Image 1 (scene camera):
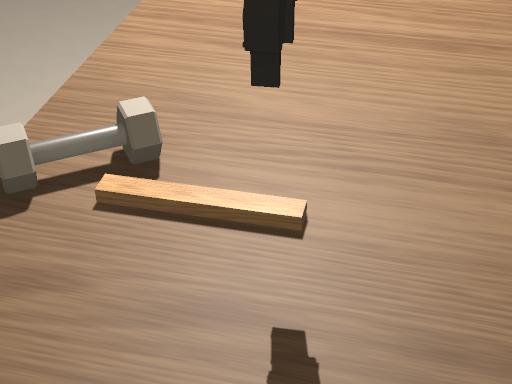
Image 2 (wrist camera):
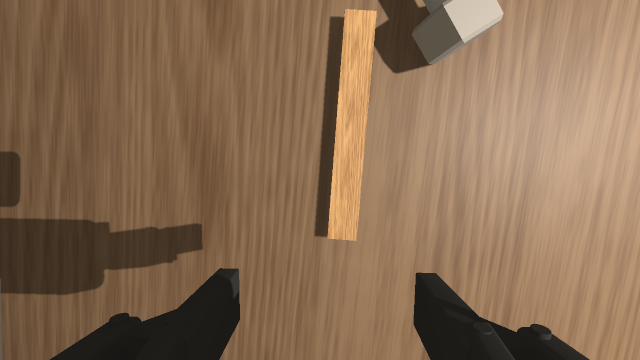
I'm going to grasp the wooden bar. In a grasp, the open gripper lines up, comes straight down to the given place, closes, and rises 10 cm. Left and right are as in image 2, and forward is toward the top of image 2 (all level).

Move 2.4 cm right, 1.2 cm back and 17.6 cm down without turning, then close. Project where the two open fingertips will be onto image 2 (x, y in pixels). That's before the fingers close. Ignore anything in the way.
(315, 219) and (386, 220)

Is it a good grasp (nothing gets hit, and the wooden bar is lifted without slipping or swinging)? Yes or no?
No

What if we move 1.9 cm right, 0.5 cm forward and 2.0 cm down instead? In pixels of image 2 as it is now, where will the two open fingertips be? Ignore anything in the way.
(292, 264) and (444, 268)

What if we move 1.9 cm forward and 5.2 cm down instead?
(265, 219) and (389, 221)
